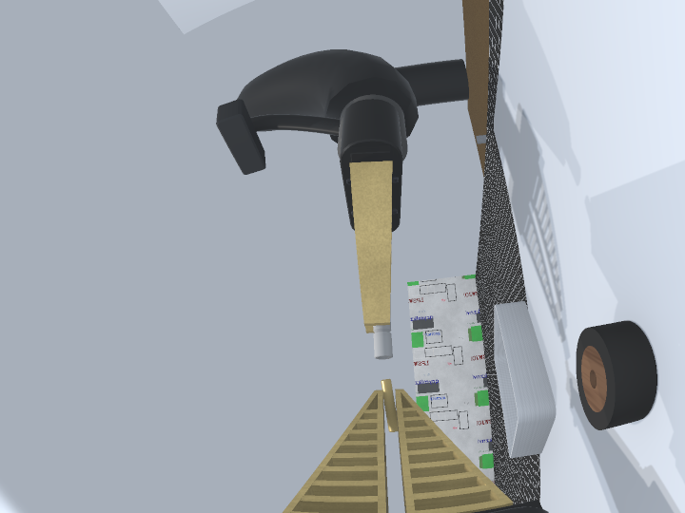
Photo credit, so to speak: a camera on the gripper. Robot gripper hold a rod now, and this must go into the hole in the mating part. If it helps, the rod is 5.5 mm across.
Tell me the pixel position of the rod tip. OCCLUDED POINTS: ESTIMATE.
(385, 379)

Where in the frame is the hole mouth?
(383, 357)

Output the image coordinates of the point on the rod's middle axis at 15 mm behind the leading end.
(390, 407)

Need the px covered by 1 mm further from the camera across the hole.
0.4

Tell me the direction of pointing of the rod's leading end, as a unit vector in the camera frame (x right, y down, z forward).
[-0.16, -0.93, 0.33]

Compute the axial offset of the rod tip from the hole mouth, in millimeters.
11.6

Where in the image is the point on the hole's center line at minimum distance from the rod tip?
(384, 379)

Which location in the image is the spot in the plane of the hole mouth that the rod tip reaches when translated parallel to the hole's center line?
(384, 358)

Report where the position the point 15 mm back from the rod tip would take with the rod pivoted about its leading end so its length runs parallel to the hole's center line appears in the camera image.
(387, 407)

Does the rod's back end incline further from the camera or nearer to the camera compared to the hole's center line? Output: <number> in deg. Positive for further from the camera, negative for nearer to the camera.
7

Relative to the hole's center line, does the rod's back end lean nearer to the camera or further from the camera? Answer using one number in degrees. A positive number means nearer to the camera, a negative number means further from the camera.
-7

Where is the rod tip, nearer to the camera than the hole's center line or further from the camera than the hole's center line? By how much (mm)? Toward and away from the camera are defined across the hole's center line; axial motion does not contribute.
Unclear from this view: probably between 2.0 mm nearer and 9.0 mm further. I'd look again from closer, or from another side.
